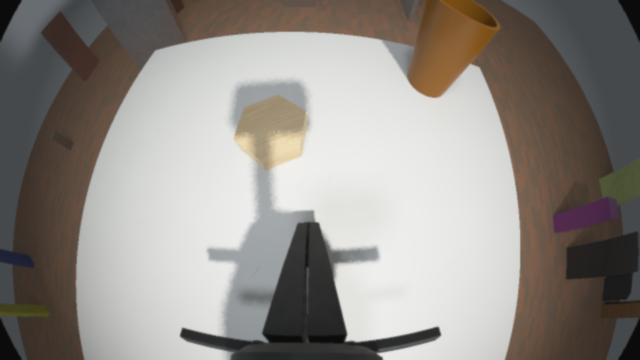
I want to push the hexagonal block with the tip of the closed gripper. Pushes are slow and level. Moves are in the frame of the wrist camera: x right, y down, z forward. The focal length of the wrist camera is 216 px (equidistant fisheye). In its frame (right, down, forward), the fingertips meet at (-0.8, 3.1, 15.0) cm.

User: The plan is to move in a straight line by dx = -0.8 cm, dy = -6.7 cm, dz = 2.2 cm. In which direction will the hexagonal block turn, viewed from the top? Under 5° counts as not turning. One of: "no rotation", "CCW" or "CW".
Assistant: CCW
